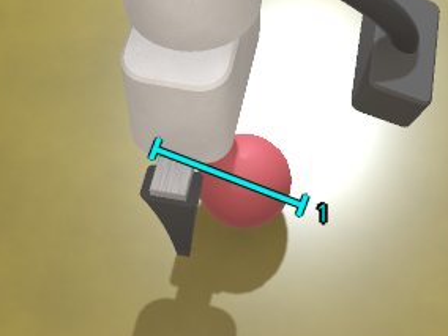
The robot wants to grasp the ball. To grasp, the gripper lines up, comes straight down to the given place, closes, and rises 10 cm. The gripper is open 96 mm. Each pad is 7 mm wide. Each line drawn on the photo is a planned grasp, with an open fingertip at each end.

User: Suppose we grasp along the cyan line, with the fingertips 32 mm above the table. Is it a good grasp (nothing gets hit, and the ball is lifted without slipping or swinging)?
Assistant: Yes
